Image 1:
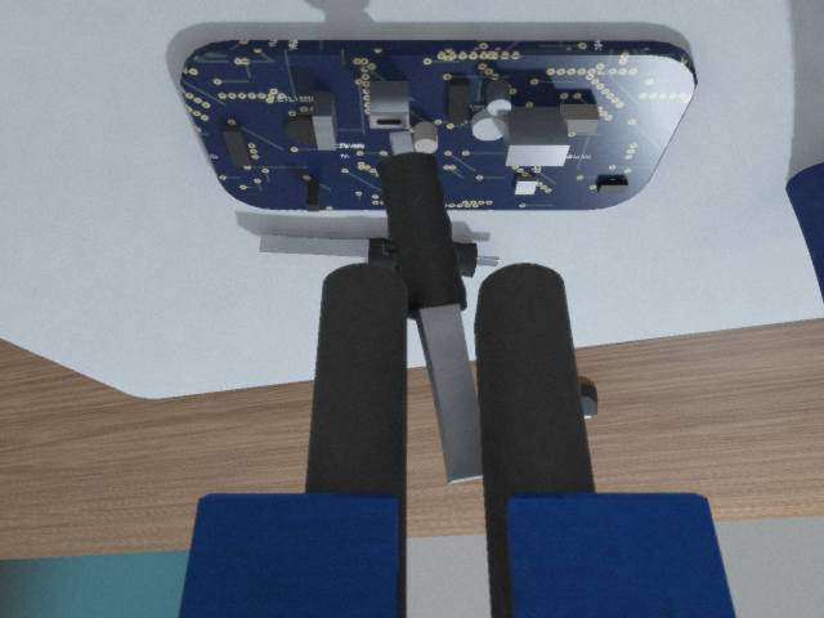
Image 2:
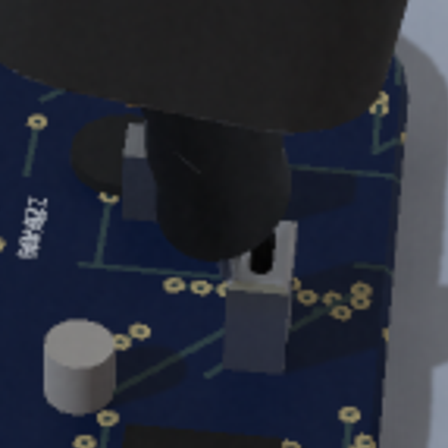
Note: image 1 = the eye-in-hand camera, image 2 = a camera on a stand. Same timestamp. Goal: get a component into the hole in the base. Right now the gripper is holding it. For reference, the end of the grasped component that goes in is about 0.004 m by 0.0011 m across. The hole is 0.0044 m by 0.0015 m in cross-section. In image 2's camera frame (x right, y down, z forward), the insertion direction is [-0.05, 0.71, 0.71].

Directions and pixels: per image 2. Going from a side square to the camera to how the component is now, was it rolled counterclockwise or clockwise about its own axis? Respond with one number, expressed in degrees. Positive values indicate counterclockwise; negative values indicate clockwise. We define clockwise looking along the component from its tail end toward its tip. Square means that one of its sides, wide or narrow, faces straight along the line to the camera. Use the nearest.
-18
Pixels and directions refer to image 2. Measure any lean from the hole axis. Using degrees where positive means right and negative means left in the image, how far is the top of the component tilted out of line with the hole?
-7°
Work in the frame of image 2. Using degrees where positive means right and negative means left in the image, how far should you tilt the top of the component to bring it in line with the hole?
7°
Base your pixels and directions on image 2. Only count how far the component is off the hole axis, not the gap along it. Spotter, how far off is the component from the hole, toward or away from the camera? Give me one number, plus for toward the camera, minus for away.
+1.8 mm
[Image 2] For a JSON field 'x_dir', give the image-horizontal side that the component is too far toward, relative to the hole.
left
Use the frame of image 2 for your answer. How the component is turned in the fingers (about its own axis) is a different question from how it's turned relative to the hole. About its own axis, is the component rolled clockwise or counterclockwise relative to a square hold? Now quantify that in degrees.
Clockwise, 7°
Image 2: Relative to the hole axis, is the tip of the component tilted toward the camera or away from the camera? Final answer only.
Away
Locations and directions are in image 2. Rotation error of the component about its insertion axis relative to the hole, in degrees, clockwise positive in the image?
+6
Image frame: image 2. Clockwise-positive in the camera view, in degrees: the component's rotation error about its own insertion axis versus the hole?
6°
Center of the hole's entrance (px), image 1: (389, 121)
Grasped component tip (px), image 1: (400, 133)
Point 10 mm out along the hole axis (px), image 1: (388, 169)
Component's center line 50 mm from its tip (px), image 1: (458, 415)
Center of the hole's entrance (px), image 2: (262, 250)
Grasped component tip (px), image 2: (233, 256)
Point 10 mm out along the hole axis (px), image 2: (269, 129)
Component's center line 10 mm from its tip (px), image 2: (217, 154)
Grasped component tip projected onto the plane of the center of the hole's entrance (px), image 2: (232, 268)
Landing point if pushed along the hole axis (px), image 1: (400, 128)
